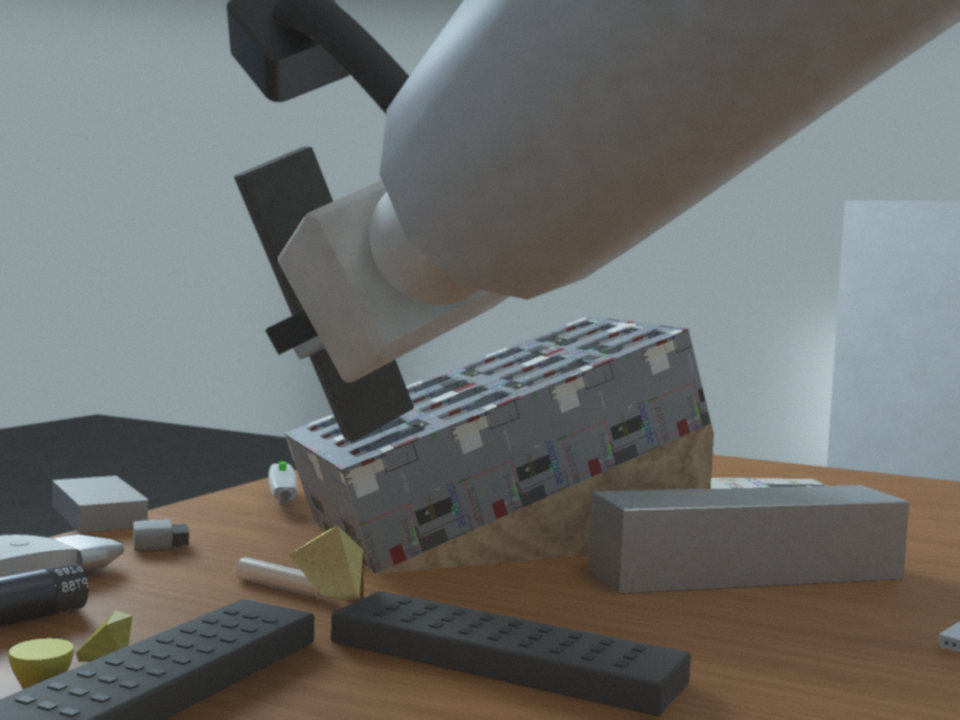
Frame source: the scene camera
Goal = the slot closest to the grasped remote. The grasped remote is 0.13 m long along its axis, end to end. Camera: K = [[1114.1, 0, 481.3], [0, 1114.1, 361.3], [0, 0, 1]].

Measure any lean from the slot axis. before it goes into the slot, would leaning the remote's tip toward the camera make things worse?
no
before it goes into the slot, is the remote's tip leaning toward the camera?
no
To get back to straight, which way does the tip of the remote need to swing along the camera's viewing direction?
Toward the camera
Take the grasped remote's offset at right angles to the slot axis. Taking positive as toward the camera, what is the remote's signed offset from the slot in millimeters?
+5 mm
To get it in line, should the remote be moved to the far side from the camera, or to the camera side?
To the far side from the camera, 5 mm.
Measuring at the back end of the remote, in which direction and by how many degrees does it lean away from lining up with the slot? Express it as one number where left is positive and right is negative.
+4°
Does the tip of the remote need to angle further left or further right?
Further left
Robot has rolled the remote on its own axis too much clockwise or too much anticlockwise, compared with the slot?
anticlockwise
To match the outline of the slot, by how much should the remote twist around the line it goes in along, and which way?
Clockwise, 5°.
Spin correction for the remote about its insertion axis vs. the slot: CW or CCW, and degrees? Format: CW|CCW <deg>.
CW 5
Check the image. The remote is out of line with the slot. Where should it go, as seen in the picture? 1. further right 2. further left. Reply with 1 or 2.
1
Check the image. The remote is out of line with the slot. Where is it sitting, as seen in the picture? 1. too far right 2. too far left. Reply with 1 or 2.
2
